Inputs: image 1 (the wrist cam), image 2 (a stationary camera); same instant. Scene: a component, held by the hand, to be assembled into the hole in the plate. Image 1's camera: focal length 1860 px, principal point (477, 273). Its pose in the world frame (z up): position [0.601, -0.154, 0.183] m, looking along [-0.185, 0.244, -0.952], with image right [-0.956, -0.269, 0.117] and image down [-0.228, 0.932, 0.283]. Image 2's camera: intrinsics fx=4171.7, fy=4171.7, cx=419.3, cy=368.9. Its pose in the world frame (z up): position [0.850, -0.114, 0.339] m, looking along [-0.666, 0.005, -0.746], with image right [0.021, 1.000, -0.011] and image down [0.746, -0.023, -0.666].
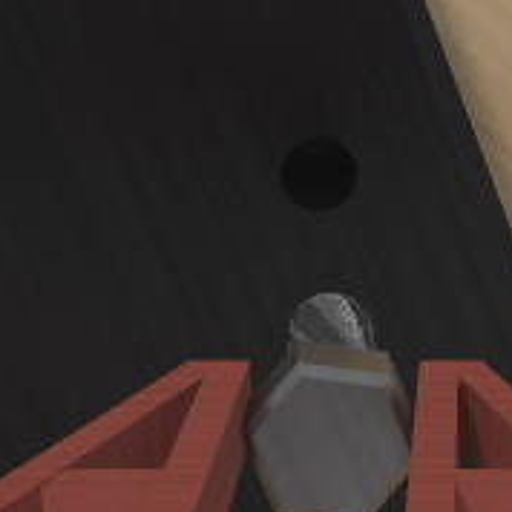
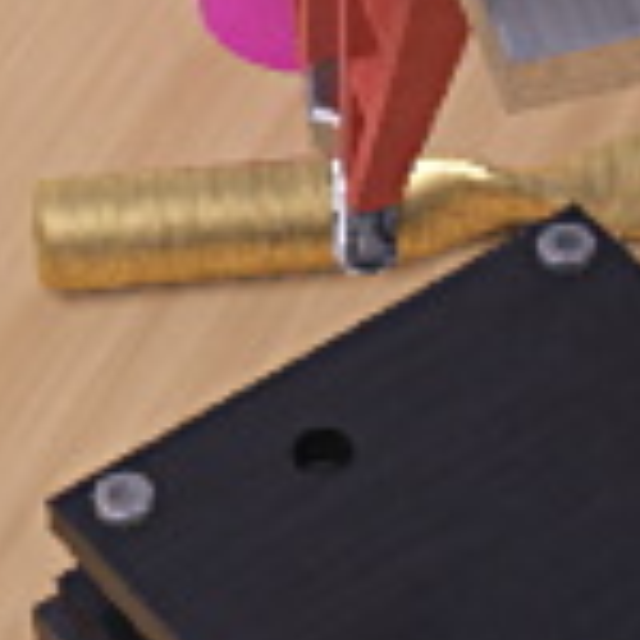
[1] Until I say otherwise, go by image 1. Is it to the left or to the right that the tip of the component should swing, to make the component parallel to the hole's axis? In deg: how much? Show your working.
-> Tip at (330, 331)
20 mm back along its center line: (332, 432)
If it were straight, that would be at (345, 437)
The difference has a component of 12.9 px to the left
At about 16.92 px/mm, that's 12.9 / 16.92 = 0.8 mm
Its tail end leans asin(0.8 / 20) = 2° that way, so its tip points to the right
So: 2 degrees left

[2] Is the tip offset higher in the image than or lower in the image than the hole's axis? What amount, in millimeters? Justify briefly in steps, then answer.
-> Tip at (330, 331), hole at (319, 174)
Gap along the axis ≈ 26.7 mm
Pushed straight in, it lands at (317, 231)
Its miss has a component of 56.7 px toward the bottom of the picture
Scale that way ≈ 11.71 px/mm
Offset = 56.7 / 11.71 = 4.8 mm
So: 4.8 mm lower

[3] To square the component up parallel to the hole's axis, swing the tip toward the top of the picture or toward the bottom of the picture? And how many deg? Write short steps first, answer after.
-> Tip at (330, 331)
20 mm back along its center line: (332, 432)
If it were straight, that would be at (345, 437)
The difference has a component of 5.0 px toward the top of the picture
At about 15.77 px/mm, that's 5.0 / 15.77 = 0.3 mm
Its tail end leans asin(0.3 / 20) = 1° that way, so its tip points toward the bottom of the picture
So: 1 degree up
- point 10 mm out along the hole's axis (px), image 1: (323, 204)
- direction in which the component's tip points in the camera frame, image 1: [-0.08, -0.27, 0.96]
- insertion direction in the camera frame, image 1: [-0.12, -0.28, 0.95]
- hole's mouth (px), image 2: (323, 451)
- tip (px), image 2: (366, 252)
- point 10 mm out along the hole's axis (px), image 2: (320, 383)
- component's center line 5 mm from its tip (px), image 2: (364, 216)
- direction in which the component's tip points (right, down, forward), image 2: [0.02, 0.63, 0.77]
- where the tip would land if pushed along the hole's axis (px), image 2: (371, 442)

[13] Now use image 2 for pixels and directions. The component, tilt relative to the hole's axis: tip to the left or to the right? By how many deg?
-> 0 degrees

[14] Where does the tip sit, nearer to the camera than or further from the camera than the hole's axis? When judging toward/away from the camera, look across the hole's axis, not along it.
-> further

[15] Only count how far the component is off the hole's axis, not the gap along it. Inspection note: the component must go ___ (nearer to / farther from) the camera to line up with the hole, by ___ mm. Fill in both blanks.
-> Nearer to, 1.0 mm
